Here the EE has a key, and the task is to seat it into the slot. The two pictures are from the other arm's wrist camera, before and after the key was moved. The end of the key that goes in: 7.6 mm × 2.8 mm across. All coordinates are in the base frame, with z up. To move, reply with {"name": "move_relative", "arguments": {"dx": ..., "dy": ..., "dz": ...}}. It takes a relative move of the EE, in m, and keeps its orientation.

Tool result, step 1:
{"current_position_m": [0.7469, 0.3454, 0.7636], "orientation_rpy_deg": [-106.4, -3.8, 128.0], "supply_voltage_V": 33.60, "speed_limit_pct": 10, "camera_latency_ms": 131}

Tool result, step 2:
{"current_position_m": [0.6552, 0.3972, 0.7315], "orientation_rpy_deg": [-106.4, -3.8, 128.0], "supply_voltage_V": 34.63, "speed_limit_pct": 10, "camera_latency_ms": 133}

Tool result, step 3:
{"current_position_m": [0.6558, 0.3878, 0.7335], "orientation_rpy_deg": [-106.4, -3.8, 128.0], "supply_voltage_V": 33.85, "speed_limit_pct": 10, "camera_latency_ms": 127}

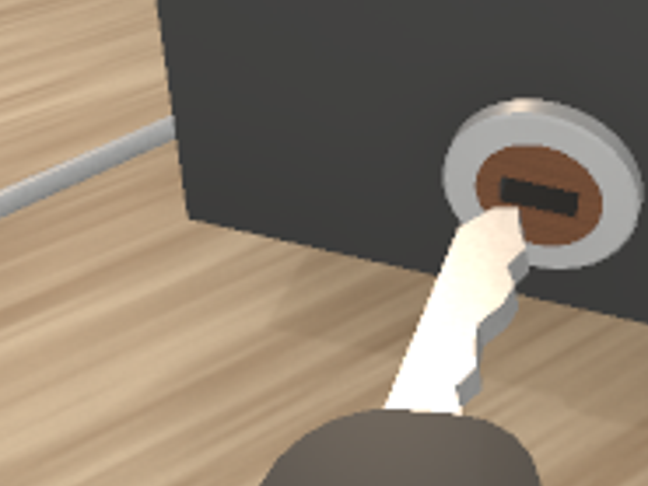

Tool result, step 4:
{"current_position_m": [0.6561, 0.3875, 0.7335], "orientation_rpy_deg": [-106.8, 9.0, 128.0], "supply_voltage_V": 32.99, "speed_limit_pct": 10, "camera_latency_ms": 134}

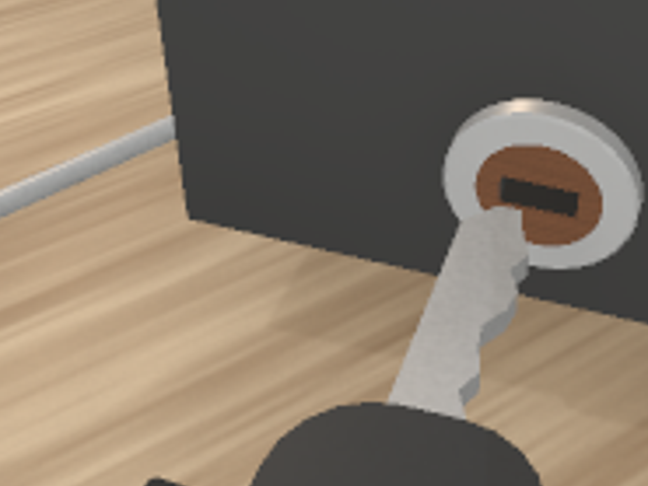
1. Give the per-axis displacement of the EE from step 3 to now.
[0.0003, -0.0003, 0.0000]
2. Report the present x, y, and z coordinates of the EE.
[0.6561, 0.3875, 0.7335]
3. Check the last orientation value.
[-106.8, 9.0, 128.0]
